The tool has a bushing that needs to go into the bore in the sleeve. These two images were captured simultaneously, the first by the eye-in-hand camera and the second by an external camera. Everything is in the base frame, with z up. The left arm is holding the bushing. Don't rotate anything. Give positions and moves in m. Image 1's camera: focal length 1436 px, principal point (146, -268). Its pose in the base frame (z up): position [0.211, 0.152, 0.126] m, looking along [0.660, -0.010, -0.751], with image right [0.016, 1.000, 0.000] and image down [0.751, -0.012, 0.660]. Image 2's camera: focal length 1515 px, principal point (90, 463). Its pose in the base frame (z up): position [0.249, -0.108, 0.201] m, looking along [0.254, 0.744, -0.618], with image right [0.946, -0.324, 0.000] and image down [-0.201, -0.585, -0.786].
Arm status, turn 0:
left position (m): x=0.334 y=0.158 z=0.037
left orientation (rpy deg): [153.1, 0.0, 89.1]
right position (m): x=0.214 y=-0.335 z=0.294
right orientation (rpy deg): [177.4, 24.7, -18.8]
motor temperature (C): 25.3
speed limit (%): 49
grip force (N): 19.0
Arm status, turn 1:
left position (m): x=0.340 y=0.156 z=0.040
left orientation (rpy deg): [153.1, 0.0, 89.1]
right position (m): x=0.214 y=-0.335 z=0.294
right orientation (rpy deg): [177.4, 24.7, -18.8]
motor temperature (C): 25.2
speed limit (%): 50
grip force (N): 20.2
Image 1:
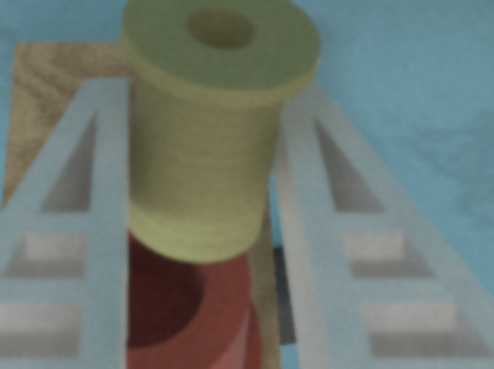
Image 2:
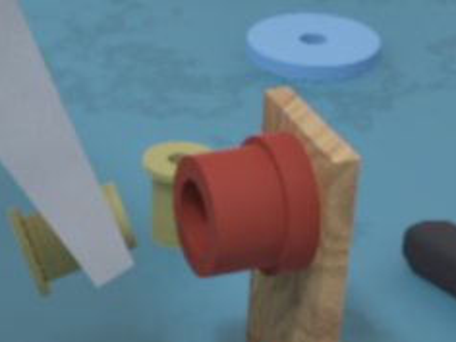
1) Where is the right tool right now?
x=0.214 y=-0.335 z=0.294
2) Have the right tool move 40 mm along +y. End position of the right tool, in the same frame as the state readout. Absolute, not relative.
x=0.214 y=-0.295 z=0.294
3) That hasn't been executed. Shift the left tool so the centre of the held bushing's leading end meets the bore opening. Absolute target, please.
x=0.353 y=0.150 z=0.040
